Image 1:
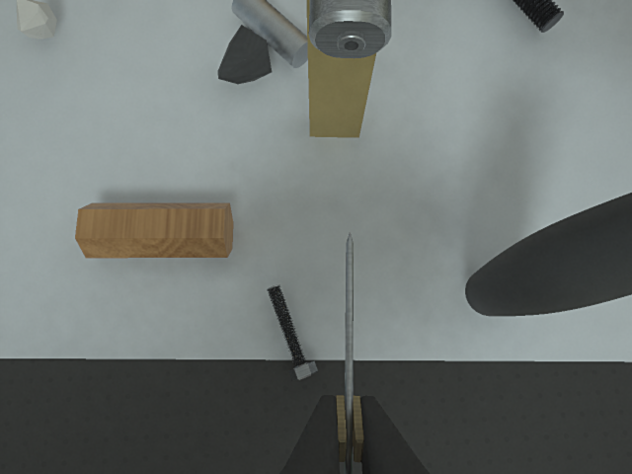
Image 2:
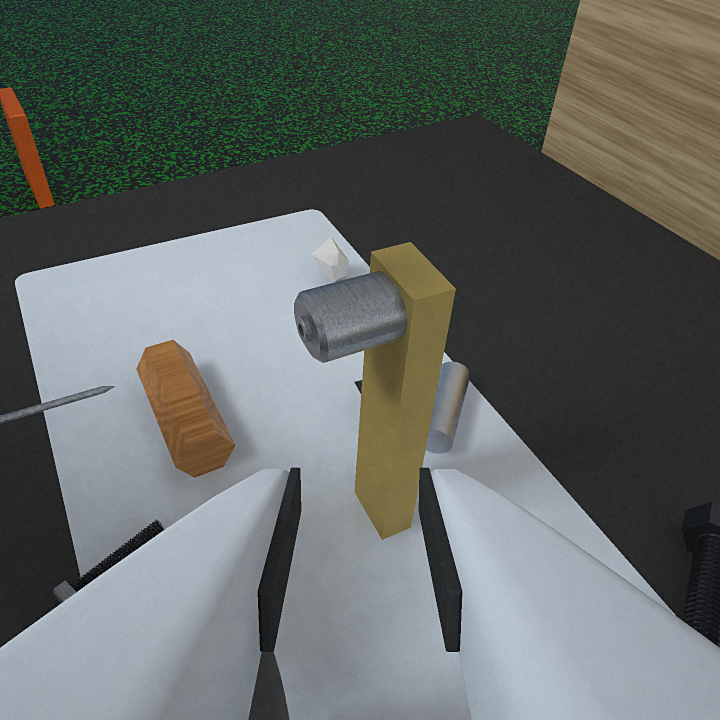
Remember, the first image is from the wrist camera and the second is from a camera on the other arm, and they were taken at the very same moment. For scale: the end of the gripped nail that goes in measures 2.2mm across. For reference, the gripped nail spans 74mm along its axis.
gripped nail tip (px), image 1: (349, 232)
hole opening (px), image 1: (351, 45)
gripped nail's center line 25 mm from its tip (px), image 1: (349, 322)
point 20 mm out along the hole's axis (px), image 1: (351, 104)
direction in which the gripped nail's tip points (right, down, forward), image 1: [0.02, -0.97, 0.22]
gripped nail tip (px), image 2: (114, 386)
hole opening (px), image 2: (301, 330)
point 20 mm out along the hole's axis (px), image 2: (242, 347)
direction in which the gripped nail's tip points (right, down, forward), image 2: [0.89, -0.29, 0.35]
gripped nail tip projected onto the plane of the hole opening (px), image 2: (301, 332)
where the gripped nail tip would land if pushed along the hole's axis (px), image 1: (350, 48)
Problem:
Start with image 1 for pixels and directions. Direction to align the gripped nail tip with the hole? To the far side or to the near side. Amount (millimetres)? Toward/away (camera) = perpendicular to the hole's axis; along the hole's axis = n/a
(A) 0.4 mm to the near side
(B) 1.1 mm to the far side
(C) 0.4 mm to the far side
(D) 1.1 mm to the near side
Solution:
D
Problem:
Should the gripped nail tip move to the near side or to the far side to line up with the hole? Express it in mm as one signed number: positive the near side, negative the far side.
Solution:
1.1
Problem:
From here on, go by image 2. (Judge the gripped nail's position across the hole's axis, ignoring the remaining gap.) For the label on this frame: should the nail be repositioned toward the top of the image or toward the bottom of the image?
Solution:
Top
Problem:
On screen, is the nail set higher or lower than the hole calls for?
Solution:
lower
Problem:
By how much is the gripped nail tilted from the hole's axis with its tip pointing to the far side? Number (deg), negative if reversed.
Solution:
0
